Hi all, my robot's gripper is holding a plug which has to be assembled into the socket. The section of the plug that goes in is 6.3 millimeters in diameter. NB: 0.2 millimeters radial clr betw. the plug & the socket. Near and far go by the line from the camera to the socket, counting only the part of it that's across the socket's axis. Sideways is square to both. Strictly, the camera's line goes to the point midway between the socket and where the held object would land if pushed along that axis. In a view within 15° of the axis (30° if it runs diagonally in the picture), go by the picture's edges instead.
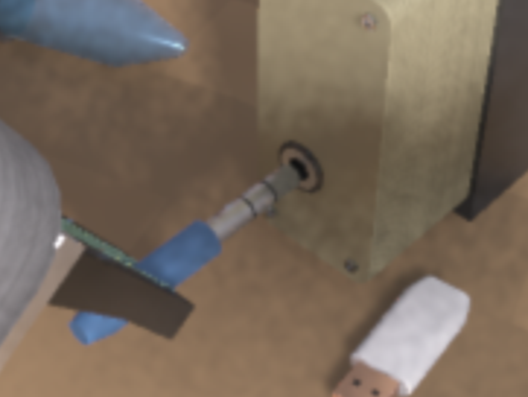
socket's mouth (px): (298, 168)
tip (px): (292, 173)
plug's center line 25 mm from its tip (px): (221, 226)
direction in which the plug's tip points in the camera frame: [0.66, -0.48, 0.58]
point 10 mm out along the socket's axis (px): (271, 189)
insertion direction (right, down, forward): [0.66, -0.48, 0.58]
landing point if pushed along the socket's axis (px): (299, 168)
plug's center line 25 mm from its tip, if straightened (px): (221, 226)
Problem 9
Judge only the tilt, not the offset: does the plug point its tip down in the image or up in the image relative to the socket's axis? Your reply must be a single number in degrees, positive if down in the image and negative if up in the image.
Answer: 0
